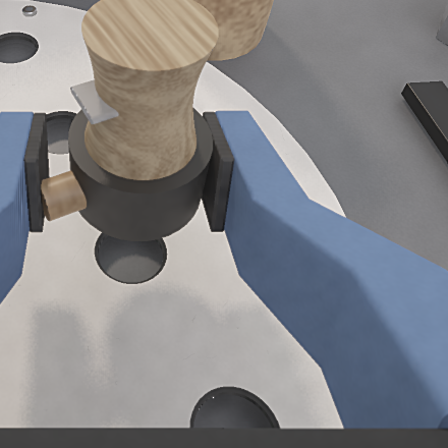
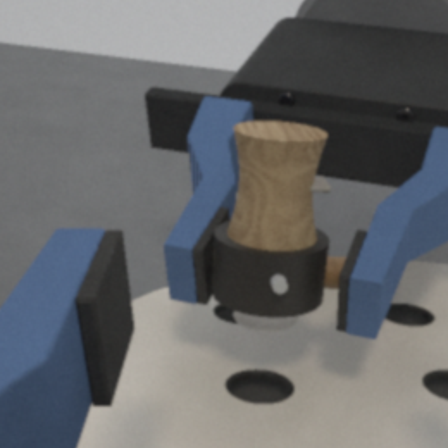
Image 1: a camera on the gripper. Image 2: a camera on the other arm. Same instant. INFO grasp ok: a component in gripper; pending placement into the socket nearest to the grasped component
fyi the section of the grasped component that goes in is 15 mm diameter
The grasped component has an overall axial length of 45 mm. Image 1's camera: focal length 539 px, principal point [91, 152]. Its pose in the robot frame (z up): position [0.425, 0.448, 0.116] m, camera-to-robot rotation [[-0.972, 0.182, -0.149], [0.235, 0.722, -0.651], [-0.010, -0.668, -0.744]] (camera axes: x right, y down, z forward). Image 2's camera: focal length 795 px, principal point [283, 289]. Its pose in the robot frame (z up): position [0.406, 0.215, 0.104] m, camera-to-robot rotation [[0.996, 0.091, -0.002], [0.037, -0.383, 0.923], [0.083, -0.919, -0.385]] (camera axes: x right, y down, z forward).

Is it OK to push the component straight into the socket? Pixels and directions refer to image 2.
Yes. It's lined up and straight, so guide it straight in.
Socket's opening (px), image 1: [130, 251]
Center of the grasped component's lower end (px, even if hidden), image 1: [134, 205]
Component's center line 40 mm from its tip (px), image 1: [147, 51]
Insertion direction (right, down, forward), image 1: [0.01, 0.67, 0.74]
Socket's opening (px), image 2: [259, 386]
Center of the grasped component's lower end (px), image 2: [265, 319]
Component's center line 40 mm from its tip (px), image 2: [278, 151]
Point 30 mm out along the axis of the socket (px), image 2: [269, 272]
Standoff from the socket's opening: 18.0 mm
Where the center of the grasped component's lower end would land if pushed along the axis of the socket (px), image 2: [259, 386]
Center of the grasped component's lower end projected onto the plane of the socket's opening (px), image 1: [130, 251]
